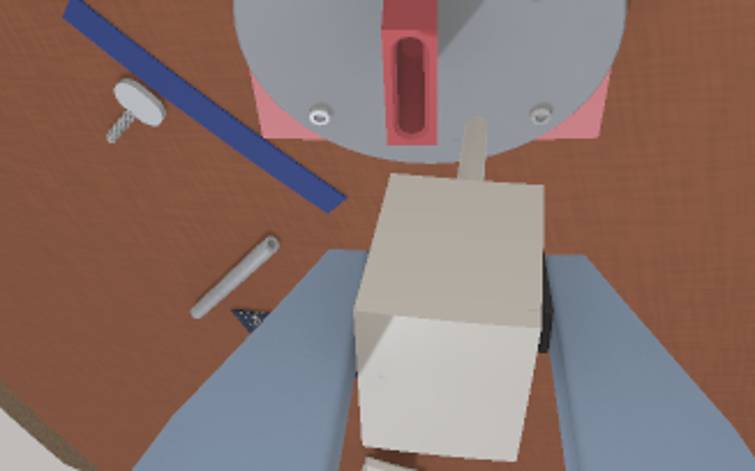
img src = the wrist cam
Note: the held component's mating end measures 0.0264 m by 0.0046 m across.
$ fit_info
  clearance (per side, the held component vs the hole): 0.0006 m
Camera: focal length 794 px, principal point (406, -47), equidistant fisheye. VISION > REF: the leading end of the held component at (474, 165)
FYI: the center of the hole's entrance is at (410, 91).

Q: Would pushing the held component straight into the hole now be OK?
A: Not yet. Swing the held component's tail end 6.6° right and 10.2° away from the camera, pivoting on its tip. Shift the held component 13.1 mm left and 11.8 mm towards the camera. Then guide it straight in.
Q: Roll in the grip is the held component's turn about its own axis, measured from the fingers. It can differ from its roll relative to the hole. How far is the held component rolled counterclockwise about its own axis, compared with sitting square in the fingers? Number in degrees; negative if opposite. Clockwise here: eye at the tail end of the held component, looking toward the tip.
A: -0.4
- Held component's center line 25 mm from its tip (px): (463, 246)
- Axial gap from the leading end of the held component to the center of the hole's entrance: 10.8 mm
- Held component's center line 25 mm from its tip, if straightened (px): (478, 262)
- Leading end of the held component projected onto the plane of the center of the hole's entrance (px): (472, 129)
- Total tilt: 12.1°
